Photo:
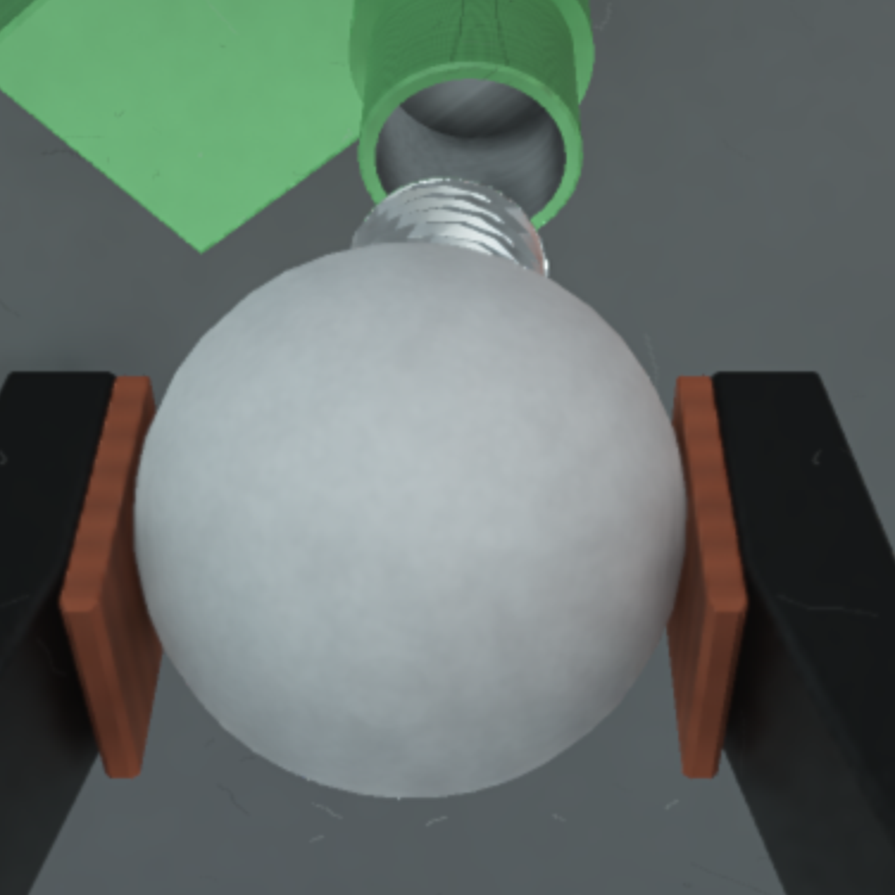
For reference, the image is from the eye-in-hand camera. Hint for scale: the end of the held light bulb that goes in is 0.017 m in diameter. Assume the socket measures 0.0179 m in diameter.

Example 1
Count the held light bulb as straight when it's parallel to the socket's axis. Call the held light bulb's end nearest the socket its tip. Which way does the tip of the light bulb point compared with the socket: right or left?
Right
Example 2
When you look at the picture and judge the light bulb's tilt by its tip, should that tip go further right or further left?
The tip should go further left.
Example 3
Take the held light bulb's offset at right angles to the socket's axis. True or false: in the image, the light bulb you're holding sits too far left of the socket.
True
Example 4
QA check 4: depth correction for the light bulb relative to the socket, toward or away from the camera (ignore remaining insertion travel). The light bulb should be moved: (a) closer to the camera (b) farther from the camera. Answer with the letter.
b
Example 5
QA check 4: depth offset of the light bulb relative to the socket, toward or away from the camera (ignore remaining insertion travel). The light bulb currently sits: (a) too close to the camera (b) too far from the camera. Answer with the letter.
a
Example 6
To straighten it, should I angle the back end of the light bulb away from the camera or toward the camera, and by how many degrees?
Away from the camera, 14 degrees
